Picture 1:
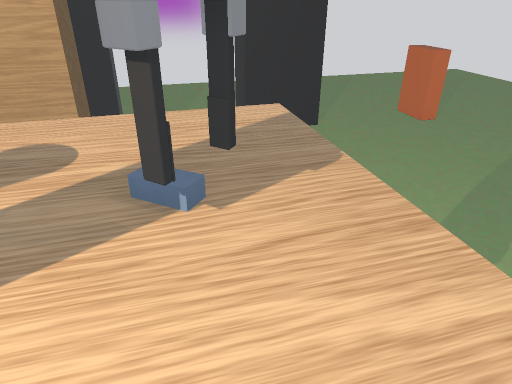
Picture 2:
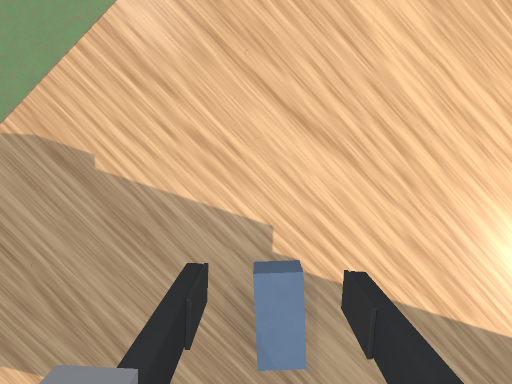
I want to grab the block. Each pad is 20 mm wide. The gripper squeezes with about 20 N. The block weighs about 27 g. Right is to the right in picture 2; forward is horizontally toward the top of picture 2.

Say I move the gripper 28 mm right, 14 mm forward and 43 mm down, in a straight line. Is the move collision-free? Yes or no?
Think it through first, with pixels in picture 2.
Path of the gripper's tip: (275, 285) to (318, 235)
Height above the table: 35 mm to -8 mm
After 44 mm, a finger hits the table at (255, 224).
Answer: No

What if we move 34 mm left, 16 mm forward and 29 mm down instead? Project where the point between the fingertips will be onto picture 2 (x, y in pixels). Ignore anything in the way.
(212, 238)

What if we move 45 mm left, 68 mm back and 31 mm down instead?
(196, 374)

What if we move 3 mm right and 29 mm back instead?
(281, 342)
